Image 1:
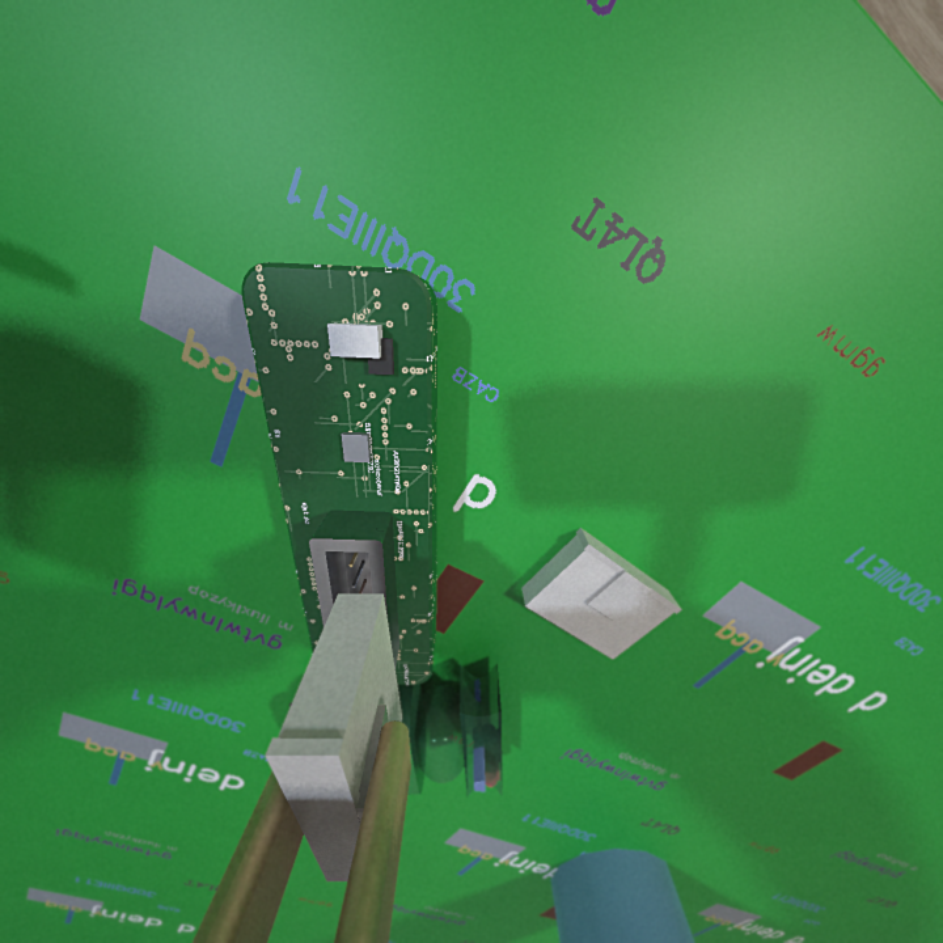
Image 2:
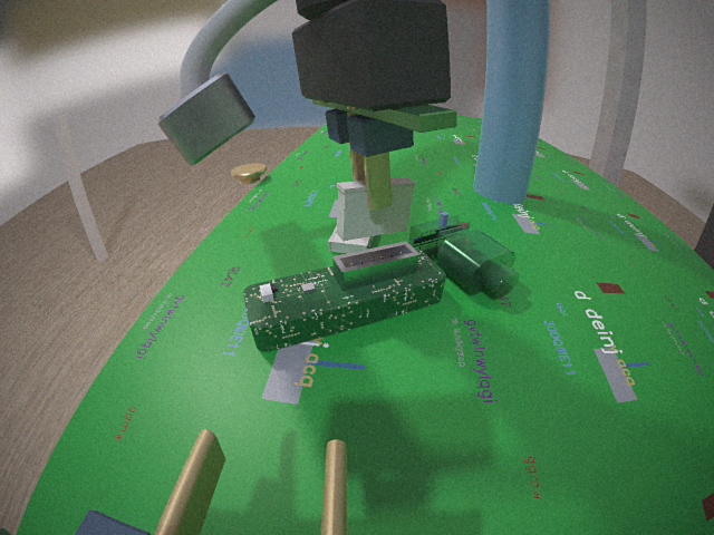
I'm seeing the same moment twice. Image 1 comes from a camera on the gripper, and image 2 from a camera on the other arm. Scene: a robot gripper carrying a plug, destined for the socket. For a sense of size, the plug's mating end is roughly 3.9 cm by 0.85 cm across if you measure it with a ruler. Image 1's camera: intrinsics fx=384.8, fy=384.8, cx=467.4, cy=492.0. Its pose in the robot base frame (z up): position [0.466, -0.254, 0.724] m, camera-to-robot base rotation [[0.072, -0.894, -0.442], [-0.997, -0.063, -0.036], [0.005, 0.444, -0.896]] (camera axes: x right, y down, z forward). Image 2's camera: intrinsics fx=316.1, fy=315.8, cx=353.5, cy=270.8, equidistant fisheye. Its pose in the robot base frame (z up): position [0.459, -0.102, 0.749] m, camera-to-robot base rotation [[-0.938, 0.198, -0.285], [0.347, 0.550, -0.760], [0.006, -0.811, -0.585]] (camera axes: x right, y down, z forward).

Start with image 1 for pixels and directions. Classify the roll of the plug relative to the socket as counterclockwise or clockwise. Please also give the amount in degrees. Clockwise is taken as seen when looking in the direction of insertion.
Counterclockwise, 3°
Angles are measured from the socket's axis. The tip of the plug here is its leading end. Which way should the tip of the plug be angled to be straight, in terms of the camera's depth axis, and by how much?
Away from the camera, 3°
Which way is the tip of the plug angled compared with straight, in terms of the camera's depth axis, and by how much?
Toward the camera, 3°
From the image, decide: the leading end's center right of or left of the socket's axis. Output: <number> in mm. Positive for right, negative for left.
6.6
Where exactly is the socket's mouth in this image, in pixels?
(355, 621)
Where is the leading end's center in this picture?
(374, 661)
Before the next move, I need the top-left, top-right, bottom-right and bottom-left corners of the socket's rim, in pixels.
(325, 551), (368, 552), (380, 678), (344, 677)
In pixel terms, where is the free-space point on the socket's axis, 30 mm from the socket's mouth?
(309, 754)
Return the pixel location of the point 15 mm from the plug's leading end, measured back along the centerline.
(355, 734)
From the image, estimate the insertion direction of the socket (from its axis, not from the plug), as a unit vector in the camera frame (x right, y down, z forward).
[0.00, -0.44, 0.90]
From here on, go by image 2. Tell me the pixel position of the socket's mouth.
(377, 255)
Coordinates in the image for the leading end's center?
(372, 232)
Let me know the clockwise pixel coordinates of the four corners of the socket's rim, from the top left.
(339, 258), (404, 244), (412, 252), (345, 267)
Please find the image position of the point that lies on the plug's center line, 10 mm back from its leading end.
(374, 215)
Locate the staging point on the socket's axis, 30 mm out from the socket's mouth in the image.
(379, 204)
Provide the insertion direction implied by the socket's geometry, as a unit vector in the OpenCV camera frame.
[-0.01, 0.81, 0.58]
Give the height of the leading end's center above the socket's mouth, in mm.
11.0 mm
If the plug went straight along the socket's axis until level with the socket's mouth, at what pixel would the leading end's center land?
(372, 249)
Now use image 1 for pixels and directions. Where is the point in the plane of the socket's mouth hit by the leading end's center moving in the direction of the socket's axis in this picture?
(384, 622)
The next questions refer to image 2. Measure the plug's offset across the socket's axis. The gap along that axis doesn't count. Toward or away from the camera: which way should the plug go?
Toward the camera
